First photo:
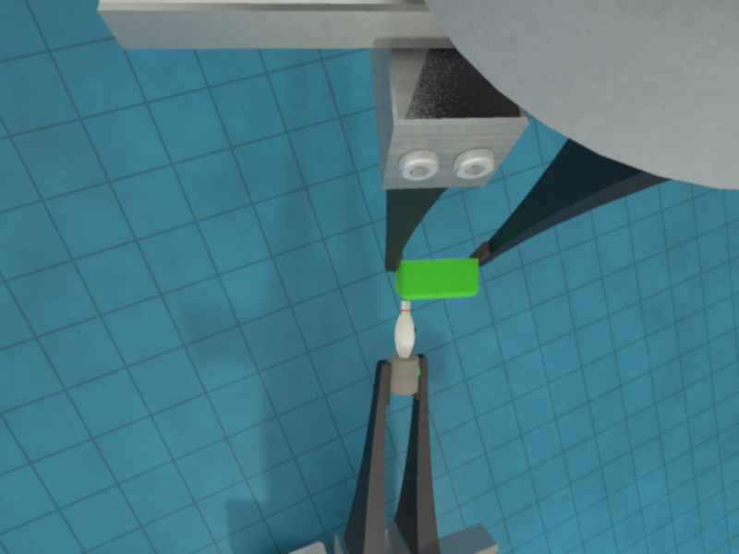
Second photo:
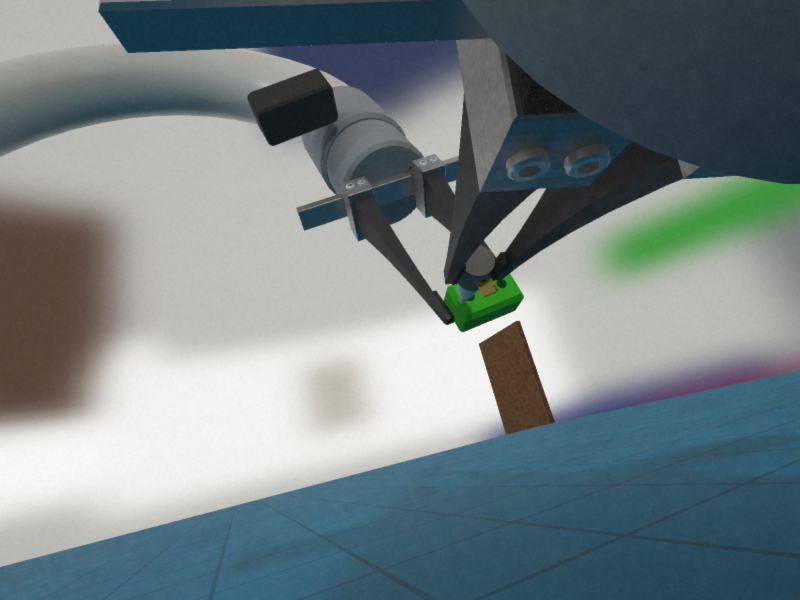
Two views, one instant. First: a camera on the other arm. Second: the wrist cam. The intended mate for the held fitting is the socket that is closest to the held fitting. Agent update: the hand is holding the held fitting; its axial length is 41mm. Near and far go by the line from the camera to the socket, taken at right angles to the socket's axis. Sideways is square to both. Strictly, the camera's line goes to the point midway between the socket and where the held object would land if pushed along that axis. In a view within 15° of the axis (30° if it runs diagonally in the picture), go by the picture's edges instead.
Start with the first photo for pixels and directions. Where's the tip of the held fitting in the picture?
[405, 300]
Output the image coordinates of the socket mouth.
[415, 297]
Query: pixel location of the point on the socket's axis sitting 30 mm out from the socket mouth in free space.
[417, 364]
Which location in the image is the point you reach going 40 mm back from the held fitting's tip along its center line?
[403, 386]
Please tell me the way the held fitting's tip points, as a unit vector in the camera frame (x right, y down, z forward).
[0.02, -0.99, -0.12]
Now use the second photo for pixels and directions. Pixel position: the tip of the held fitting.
[462, 299]
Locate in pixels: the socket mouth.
[469, 296]
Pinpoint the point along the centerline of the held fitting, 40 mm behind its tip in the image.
[477, 261]
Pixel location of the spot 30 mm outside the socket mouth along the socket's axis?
[482, 264]
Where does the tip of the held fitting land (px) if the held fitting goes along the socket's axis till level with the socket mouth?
[462, 300]
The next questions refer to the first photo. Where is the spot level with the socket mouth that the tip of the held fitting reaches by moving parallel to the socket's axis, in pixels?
[405, 297]
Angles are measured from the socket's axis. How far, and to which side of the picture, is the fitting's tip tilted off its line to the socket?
4° to the right
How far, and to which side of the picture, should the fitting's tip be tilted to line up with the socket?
4° to the left
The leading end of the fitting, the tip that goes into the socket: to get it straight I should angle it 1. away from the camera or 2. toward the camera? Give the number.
1
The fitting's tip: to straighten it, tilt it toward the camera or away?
Away, by 3°.
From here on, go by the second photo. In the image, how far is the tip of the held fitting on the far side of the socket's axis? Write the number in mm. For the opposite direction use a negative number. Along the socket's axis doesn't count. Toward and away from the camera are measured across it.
-3.5
